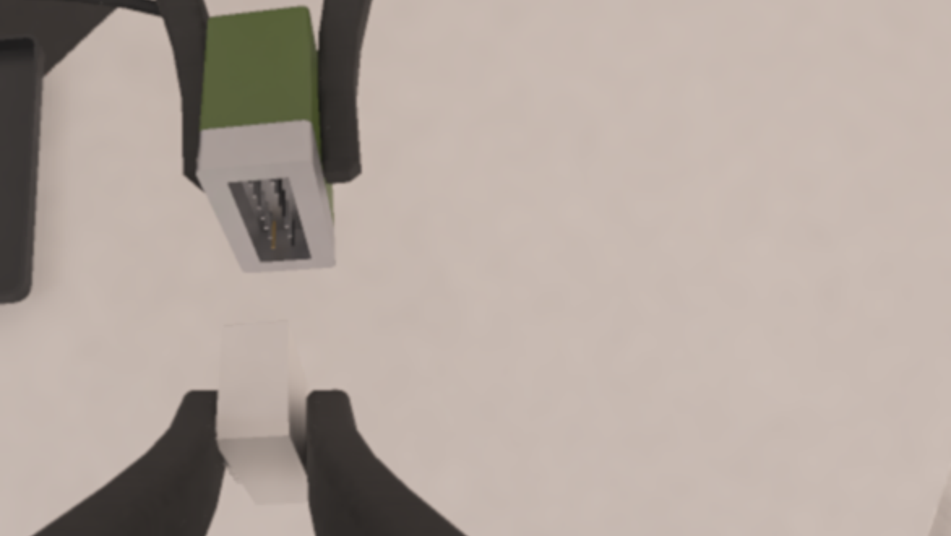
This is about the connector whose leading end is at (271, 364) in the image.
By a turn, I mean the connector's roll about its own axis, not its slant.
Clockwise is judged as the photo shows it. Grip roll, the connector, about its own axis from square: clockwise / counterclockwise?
counterclockwise
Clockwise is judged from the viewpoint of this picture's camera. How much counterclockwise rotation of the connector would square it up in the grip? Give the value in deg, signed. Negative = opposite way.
-8.3
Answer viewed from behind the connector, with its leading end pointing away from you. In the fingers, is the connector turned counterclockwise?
yes
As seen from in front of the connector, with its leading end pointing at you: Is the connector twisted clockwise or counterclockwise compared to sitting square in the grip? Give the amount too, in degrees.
clockwise, 8.3 degrees
